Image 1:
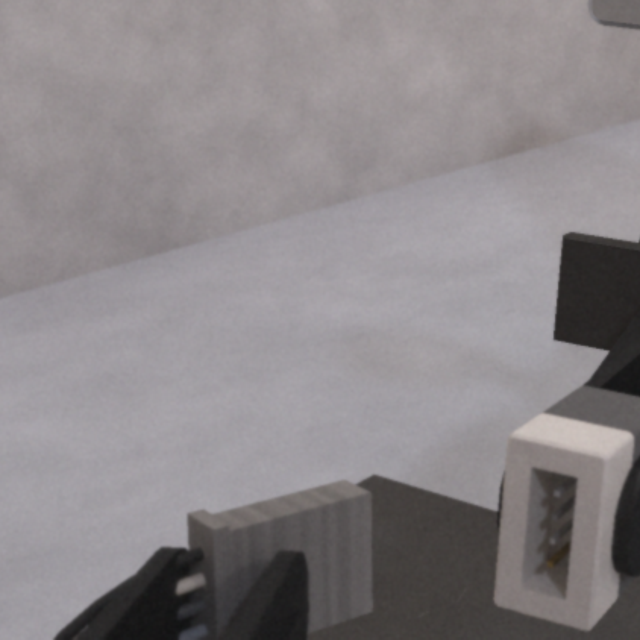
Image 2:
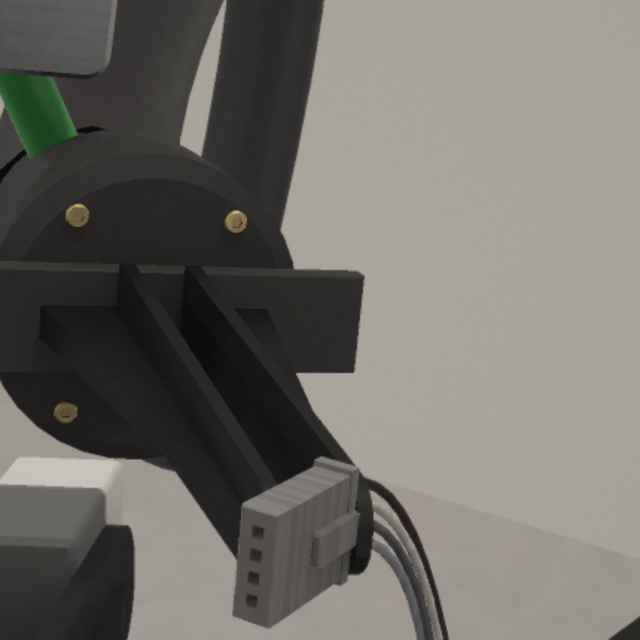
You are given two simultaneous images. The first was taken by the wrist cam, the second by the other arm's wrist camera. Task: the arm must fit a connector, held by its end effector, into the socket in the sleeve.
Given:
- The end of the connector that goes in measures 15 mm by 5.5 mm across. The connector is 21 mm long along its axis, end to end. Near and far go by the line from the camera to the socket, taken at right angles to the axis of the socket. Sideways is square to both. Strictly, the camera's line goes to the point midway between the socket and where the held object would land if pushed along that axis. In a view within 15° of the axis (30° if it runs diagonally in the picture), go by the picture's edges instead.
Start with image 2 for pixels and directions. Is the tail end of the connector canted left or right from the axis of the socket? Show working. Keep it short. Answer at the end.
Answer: Leading end at (254, 567)
20 mm back along its center line: (331, 520)
If it were straight, that would be at (269, 506)
The difference has a component of 61.8 px right
At about 7.25 px/mm, that's 61.8 / 7.25 = 8.5 mm
Its tail end leans asin(8.5 / 20) = 25° that way, so its leading end points left
=> Right

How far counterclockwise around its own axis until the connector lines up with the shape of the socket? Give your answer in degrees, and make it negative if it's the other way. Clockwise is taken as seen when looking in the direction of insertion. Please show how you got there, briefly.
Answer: Across its leading end, its midline runs from (249, 623) to (259, 509)
Matched to the socket, that would run from (252, 624) to (256, 508)
So it's rolled about 4° counterclockwise
=> -4

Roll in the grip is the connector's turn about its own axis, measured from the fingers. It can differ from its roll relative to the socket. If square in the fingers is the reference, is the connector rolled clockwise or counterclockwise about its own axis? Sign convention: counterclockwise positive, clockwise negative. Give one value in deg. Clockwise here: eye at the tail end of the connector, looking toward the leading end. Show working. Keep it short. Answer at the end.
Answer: Across its leading end, its midline runs from (249, 623) to (259, 509)
Square in the fingers, that would run from (249, 623) to (259, 509)
So it's rolled about 0°
=> 0

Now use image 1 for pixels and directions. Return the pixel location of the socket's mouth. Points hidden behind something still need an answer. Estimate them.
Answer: (548, 533)

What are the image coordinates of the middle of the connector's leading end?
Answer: (360, 544)

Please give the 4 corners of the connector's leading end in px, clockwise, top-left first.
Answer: (346, 478), (372, 491), (374, 611), (348, 595)

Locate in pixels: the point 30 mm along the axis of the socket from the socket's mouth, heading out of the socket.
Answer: (432, 639)

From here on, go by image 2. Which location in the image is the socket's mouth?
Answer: (70, 546)

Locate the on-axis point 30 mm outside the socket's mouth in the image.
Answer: (120, 460)

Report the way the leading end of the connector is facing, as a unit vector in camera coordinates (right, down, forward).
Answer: [-0.48, 0.12, -0.87]

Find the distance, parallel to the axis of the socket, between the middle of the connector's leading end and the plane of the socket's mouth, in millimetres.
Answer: 6.3 mm

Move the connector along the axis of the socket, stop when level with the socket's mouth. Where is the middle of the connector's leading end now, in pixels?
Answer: (249, 589)

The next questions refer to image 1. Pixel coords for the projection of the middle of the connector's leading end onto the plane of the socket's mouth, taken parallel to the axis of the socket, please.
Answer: (386, 526)
